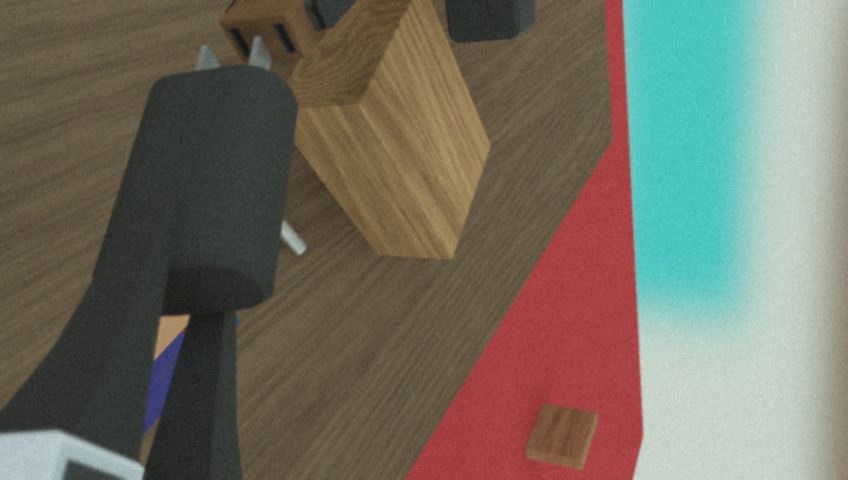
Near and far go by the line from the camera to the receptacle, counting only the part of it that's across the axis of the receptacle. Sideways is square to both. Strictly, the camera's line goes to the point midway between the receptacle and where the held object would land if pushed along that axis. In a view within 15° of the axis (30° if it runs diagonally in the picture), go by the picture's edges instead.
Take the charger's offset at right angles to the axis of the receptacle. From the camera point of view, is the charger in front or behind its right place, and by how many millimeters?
Behind, 5.3 mm
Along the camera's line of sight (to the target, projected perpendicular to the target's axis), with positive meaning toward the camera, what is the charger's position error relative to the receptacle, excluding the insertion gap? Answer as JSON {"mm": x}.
{"mm": -5.3}
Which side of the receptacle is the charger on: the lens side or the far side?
the far side
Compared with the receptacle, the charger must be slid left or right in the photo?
Right
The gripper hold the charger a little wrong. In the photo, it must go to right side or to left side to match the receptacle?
Right side
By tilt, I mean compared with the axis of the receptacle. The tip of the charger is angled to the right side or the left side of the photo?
It is angled to the left side.
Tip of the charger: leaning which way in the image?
Left
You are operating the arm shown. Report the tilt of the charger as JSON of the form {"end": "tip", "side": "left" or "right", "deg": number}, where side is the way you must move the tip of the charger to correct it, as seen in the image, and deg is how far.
{"end": "tip", "side": "right", "deg": 18}
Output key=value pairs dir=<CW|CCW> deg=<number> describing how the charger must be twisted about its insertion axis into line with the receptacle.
dir=CCW deg=9
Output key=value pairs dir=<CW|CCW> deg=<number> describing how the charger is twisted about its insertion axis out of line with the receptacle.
dir=CW deg=9
